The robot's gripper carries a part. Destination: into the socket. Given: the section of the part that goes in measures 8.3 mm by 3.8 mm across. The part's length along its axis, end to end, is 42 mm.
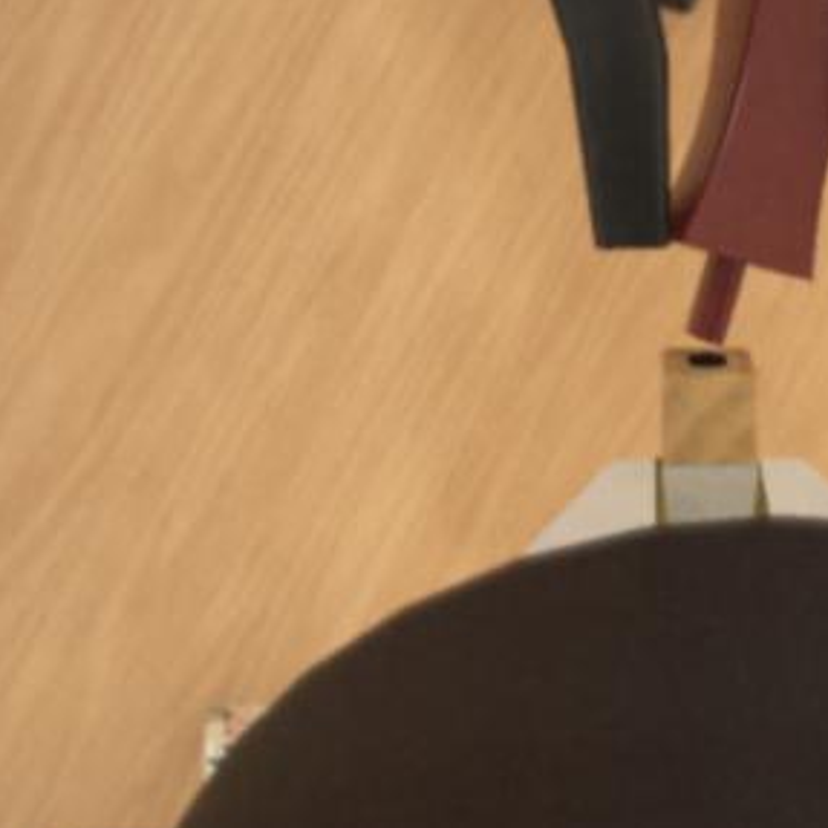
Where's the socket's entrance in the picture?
[707, 359]
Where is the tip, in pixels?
[703, 339]
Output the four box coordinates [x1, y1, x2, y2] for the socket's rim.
[687, 352, 727, 367]
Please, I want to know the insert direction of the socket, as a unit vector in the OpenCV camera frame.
[0.00, 0.97, 0.24]
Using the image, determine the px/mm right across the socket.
7.8
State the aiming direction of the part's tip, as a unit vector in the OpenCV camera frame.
[-0.28, 0.95, 0.11]
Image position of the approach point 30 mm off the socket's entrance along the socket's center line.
[707, 117]
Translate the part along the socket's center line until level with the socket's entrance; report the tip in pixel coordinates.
[703, 366]
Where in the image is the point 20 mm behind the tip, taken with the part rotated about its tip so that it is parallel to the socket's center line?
[703, 175]
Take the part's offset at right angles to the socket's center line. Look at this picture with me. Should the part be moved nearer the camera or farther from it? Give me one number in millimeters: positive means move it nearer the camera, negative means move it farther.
-4 mm
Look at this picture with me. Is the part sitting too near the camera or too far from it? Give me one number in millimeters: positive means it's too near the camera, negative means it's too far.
+4 mm
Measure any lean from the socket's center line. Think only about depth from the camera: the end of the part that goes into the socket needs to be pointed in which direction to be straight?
Away from the camera
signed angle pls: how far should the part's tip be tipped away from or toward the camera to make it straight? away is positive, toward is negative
+8°
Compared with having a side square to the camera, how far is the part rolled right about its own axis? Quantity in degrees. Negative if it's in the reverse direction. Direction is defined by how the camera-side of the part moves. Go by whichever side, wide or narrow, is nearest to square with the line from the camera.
18
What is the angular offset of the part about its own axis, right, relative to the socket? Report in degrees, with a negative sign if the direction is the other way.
13
